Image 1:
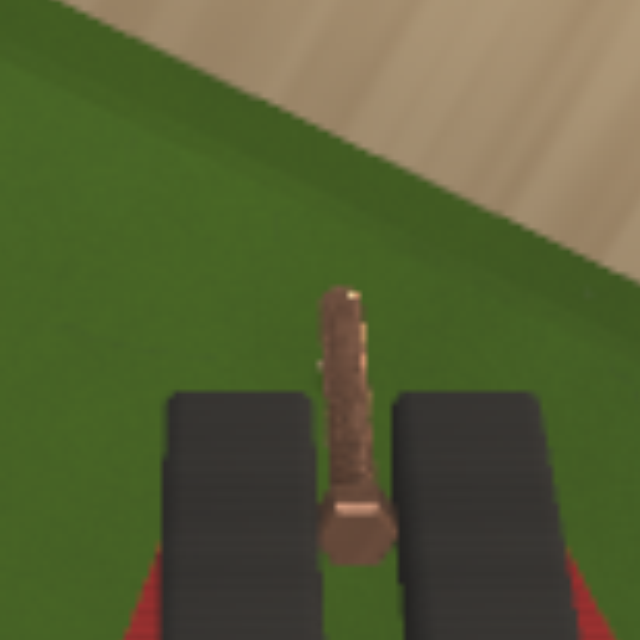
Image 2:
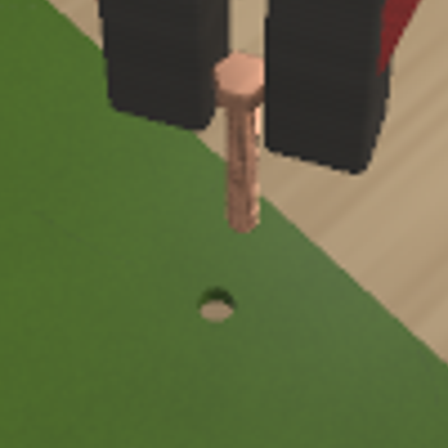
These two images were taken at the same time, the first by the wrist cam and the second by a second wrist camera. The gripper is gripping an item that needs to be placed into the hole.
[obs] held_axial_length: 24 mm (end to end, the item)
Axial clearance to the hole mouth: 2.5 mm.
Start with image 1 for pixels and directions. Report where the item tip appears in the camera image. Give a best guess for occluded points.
(340, 303)
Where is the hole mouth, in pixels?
(337, 377)
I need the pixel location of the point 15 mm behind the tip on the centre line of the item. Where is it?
(350, 445)
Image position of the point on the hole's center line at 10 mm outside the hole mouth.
(342, 470)
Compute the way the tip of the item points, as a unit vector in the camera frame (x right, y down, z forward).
[0.00, -0.37, 0.93]
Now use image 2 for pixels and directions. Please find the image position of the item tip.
(242, 220)
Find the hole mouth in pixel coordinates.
(216, 304)
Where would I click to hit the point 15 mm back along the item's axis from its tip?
(242, 131)
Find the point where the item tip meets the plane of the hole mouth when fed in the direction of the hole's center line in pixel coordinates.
(242, 233)
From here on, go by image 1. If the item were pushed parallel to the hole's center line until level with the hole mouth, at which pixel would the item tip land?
(339, 282)
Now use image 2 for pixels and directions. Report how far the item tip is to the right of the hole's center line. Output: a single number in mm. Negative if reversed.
3
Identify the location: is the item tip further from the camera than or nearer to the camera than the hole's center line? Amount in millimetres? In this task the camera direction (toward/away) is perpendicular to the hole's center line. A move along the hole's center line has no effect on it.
8 mm further
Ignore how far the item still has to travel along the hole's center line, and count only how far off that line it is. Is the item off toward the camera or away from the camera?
away from the camera
